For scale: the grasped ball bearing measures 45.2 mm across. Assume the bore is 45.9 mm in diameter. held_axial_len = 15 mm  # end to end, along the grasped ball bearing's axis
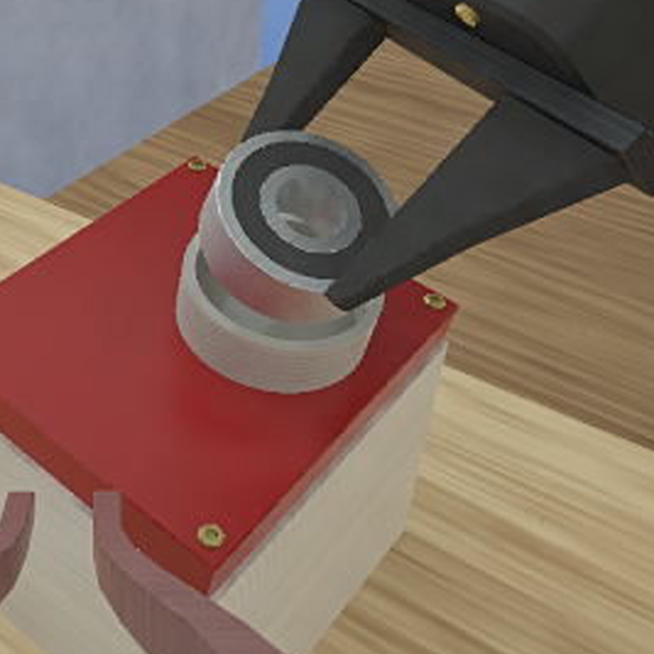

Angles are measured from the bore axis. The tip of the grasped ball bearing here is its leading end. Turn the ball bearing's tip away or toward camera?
toward
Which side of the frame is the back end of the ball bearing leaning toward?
Right
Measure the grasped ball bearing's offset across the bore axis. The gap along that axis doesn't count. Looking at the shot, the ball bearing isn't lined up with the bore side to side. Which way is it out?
Left
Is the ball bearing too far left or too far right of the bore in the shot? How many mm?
Left, 1.1 mm
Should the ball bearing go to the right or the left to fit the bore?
It should go to the right.
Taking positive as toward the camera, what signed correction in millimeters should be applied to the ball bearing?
-3.4 mm
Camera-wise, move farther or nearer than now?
Farther
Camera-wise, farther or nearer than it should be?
Nearer
